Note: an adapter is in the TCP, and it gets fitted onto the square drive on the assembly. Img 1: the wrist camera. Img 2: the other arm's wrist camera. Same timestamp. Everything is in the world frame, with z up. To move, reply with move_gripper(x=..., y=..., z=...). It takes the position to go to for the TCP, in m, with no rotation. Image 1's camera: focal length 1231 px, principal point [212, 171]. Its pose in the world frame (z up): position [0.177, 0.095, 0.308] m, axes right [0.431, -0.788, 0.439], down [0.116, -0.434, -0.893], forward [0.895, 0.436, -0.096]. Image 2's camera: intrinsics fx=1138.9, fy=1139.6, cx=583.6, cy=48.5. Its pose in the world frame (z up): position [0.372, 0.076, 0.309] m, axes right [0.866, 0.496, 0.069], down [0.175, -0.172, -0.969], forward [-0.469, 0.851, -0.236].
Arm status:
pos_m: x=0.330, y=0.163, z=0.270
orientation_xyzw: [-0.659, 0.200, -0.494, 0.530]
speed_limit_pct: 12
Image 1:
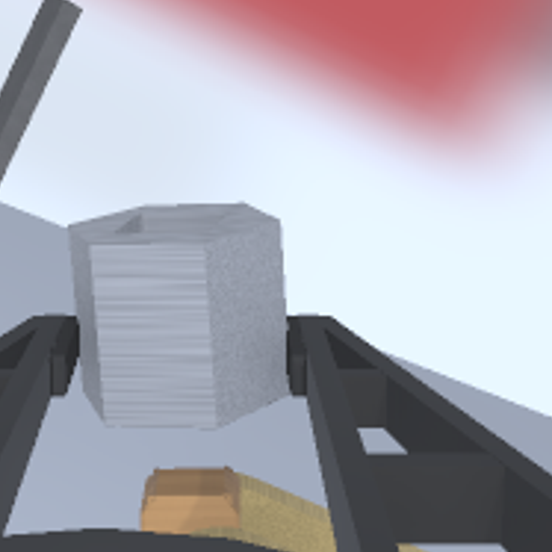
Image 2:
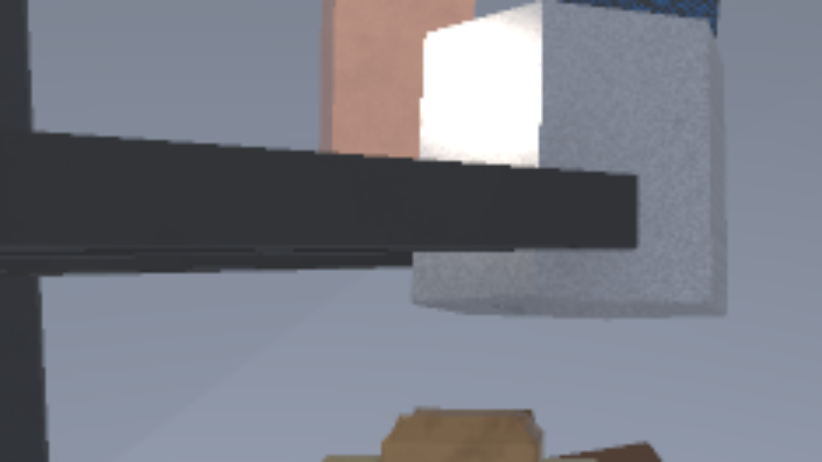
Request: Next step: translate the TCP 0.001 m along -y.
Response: move_gripper(x=0.330, y=0.162, z=0.270)
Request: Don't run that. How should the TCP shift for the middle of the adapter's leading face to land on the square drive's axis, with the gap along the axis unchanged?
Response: move_gripper(x=0.322, y=0.158, z=0.270)
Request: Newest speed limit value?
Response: 12%
